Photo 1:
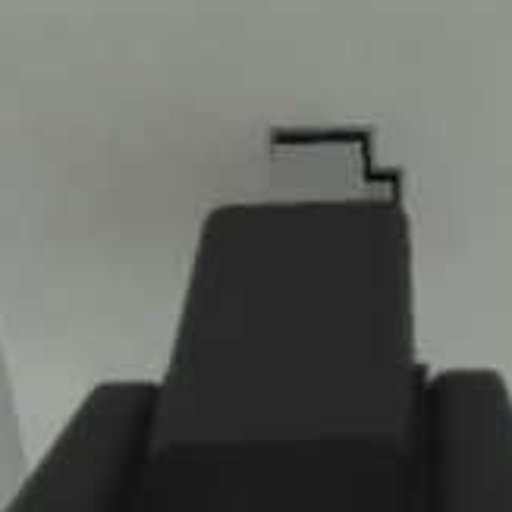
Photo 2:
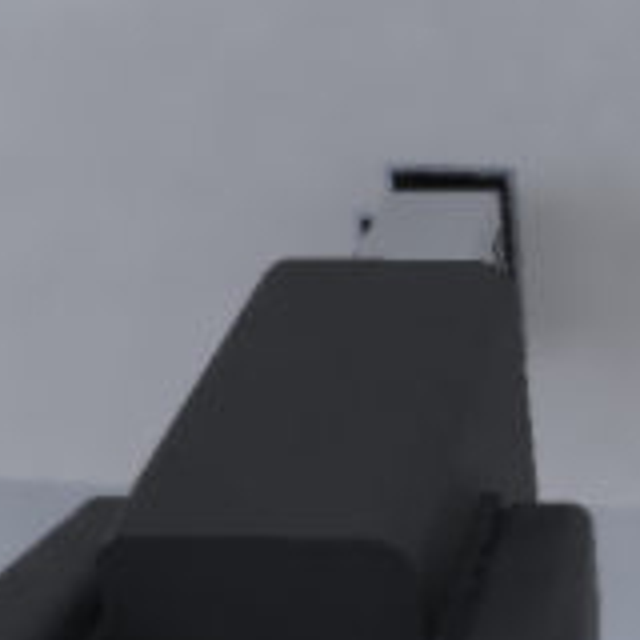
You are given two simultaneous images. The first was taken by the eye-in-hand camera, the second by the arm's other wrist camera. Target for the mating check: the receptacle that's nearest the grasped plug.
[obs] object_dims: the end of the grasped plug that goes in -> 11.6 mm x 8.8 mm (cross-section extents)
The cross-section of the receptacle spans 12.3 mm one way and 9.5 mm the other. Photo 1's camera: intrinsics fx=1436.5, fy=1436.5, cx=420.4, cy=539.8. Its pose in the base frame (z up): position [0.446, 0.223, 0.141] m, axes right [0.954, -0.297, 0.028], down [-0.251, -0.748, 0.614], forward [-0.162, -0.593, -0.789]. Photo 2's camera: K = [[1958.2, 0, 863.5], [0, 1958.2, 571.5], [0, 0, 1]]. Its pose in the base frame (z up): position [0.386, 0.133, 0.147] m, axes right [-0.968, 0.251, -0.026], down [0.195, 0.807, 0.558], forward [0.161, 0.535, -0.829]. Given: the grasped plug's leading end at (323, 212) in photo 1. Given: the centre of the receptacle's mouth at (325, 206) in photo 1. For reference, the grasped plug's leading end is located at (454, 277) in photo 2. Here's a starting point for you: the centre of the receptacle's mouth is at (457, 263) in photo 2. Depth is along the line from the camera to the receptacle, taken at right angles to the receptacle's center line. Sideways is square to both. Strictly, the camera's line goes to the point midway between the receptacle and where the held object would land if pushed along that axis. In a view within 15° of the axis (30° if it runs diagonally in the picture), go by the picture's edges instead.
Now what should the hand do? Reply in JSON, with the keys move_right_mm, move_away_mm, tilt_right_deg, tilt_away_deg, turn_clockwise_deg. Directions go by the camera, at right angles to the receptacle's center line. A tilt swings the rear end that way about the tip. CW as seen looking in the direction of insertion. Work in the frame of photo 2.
{"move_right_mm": -0.2, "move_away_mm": -0.2, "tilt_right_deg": -1, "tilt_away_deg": 1, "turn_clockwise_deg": 1}
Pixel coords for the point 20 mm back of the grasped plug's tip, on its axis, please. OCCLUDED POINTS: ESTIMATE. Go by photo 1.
(310, 344)
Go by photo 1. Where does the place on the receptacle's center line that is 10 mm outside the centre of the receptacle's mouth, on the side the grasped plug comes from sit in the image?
(322, 265)
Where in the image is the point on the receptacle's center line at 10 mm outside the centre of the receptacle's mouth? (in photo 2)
(423, 335)
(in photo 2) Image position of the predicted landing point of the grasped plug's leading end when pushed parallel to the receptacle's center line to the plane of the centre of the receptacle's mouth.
(459, 266)
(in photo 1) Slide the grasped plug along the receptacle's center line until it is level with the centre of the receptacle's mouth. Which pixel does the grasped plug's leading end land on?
(324, 204)
